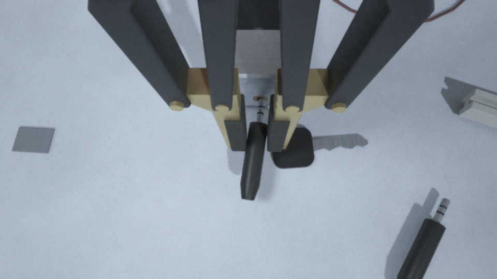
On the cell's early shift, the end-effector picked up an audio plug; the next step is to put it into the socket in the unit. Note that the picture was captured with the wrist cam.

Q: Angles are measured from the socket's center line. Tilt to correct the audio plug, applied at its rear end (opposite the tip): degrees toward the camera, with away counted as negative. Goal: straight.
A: 3°

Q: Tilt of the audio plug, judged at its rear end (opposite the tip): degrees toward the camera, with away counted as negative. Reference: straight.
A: -3°

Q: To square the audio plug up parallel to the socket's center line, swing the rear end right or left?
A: Right

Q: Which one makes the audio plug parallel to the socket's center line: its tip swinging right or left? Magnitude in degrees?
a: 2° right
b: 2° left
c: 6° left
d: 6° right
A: c

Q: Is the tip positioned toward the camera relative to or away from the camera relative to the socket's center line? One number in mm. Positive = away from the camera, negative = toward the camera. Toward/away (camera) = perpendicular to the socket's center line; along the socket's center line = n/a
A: -2.6

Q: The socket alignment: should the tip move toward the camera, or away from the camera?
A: Away

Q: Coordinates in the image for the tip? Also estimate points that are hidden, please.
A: (262, 99)

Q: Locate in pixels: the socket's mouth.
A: (260, 98)

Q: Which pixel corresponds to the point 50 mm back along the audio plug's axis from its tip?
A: (248, 195)

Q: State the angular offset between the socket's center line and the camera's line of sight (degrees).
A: 65°

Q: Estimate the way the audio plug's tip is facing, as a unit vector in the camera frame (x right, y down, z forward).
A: [0.15, -0.96, 0.25]

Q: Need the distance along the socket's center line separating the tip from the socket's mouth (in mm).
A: 1.3 mm

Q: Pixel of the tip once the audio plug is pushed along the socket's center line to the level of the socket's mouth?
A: (262, 96)

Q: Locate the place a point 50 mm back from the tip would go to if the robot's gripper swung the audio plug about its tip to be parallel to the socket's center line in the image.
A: (258, 196)
